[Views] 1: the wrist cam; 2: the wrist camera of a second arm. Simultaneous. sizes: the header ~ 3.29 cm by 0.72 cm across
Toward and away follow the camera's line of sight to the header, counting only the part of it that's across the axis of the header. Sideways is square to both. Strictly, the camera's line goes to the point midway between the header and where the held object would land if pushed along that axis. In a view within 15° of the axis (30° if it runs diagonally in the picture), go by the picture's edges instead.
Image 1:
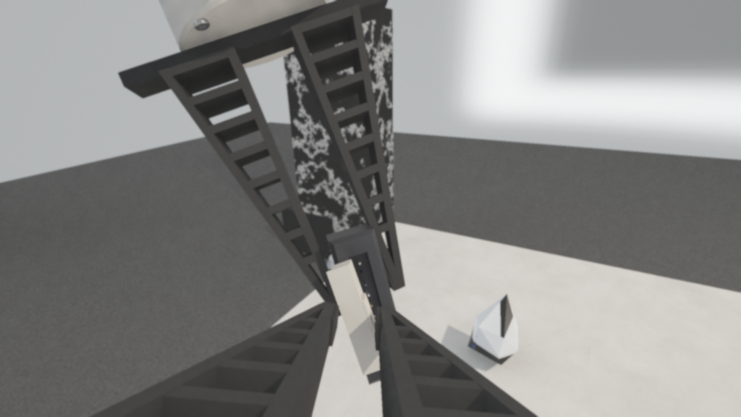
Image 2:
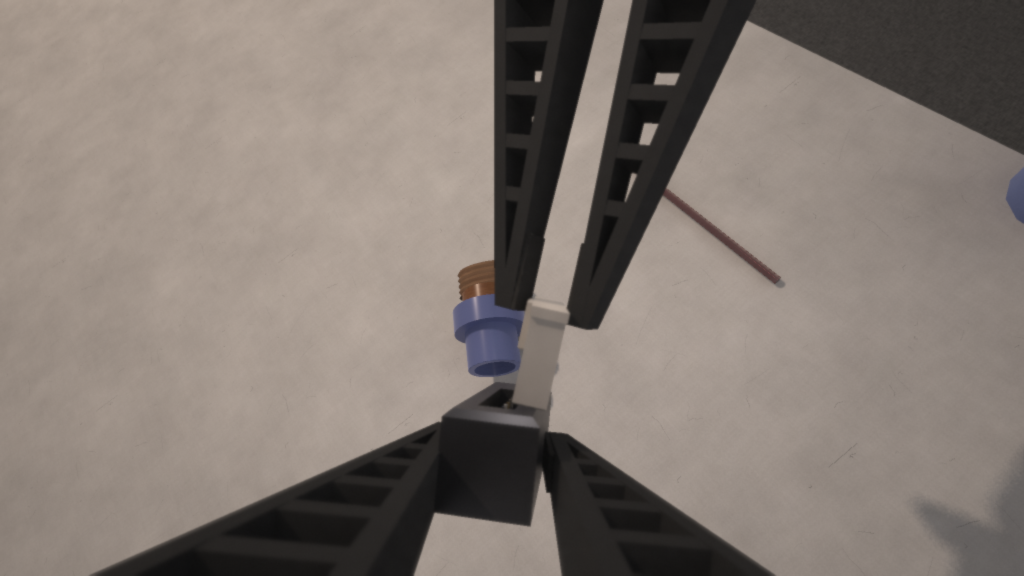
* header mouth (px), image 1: (369, 296)
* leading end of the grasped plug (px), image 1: (357, 304)
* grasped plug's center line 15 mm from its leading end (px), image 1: (356, 316)
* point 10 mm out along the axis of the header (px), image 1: (374, 305)
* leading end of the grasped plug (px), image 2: (530, 388)
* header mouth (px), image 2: (506, 397)
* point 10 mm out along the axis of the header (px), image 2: (511, 352)
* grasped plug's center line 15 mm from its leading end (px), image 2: (545, 322)
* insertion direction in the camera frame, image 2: [-0.10, 0.99, -0.08]
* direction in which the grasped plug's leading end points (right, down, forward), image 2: [-0.21, 0.98, 0.05]
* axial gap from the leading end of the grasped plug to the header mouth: 2.6 mm
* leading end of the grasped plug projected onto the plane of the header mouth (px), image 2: (529, 399)
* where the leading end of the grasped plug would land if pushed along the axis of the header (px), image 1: (356, 302)
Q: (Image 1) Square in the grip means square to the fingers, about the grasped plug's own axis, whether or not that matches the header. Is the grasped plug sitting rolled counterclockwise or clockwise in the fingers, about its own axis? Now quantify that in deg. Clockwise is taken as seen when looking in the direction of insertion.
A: counterclockwise, 25.0 degrees
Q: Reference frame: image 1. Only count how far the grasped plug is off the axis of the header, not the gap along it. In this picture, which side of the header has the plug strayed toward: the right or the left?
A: It has strayed toward the left.
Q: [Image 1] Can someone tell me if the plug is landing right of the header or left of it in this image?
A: It's landing left of it.
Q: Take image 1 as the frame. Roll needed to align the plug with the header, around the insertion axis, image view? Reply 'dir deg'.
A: cw 4.1
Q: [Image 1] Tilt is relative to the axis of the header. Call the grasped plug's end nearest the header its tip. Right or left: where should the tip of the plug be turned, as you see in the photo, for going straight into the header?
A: left
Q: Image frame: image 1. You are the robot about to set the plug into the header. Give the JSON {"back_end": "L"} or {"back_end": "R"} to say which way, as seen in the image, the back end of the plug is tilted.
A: {"back_end": "L"}
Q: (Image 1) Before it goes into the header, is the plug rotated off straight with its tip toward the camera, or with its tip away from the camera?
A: It's rotated with its tip away from the camera.
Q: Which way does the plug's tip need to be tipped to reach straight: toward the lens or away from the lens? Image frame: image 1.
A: Toward the lens, by 7.8°.
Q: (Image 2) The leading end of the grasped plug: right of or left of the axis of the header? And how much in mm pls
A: right, 5.1 mm
